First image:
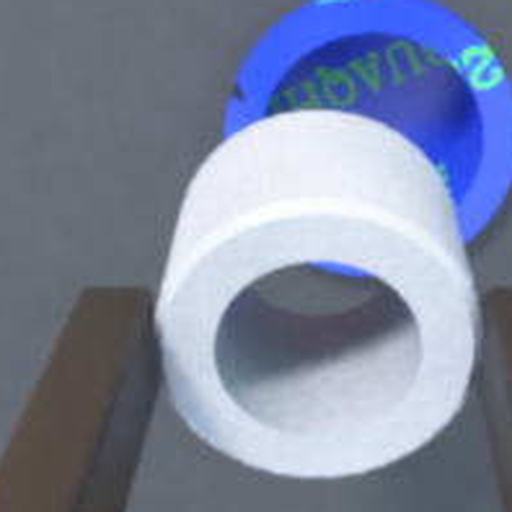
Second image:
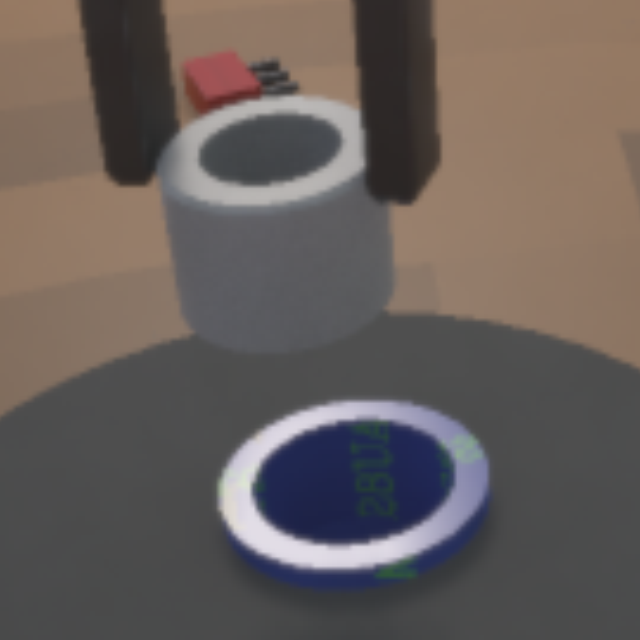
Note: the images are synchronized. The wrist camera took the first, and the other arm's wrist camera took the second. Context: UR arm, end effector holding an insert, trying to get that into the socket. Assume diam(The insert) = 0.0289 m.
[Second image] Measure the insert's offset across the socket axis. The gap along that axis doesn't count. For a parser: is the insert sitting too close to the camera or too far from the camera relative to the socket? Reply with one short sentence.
It is too far from the camera.
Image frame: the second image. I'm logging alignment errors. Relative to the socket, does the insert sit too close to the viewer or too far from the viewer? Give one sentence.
It sits too far from the viewer.
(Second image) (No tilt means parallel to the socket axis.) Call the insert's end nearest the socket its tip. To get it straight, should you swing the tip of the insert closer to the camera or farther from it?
closer
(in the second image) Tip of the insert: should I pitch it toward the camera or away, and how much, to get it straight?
Toward, 3°
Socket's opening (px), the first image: [371, 142]
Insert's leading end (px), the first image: [318, 240]
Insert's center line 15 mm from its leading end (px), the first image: [318, 315]
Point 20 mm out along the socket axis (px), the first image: [376, 201]
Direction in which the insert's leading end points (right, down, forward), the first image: [-0.02, -0.44, 0.90]
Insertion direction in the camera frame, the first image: [0.00, -0.39, 0.92]
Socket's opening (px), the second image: [353, 479]
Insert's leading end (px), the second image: [287, 287]
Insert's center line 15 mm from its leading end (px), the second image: [275, 190]
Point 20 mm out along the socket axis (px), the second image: [339, 361]
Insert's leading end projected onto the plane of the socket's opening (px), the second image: [311, 473]
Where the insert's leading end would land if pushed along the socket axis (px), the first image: [322, 142]
